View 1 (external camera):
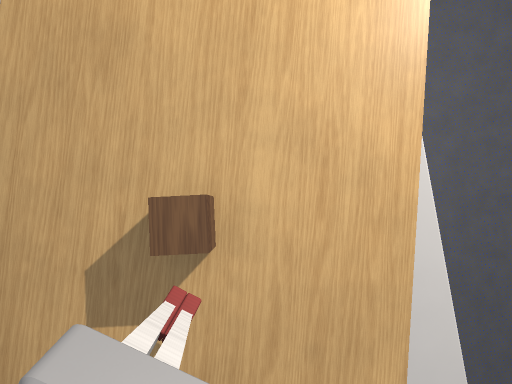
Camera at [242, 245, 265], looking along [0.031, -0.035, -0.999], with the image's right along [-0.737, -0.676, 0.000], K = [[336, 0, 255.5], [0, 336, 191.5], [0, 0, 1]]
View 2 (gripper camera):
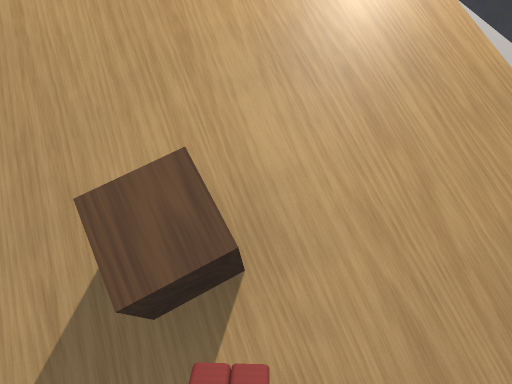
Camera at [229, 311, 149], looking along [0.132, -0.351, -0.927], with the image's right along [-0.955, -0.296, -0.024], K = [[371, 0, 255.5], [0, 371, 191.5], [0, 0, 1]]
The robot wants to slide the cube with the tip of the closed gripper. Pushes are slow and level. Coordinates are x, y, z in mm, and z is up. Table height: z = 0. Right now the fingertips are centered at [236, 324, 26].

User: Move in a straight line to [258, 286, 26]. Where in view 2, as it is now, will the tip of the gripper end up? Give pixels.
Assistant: [205, 239]

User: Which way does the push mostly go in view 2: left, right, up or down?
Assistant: up

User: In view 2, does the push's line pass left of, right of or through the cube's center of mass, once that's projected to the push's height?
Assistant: Right of it

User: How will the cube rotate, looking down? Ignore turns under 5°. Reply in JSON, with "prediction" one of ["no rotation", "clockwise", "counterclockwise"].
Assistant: {"prediction": "counterclockwise"}

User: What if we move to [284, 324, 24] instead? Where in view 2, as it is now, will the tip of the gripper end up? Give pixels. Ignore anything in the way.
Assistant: [89, 327]

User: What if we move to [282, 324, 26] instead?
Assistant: [91, 328]
